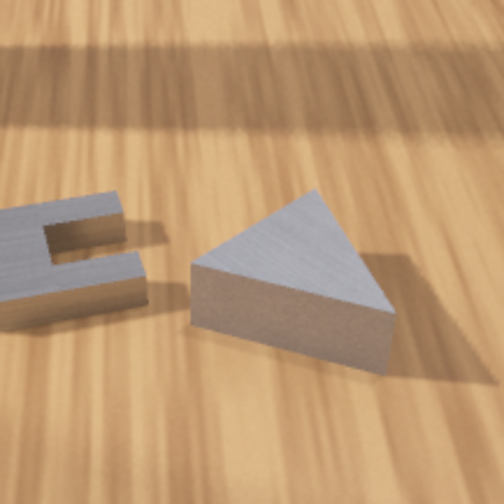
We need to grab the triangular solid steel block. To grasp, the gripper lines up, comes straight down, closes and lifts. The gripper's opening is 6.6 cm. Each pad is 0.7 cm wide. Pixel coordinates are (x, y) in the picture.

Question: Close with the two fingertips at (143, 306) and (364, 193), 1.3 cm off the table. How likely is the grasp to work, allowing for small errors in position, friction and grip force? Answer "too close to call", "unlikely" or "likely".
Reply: likely
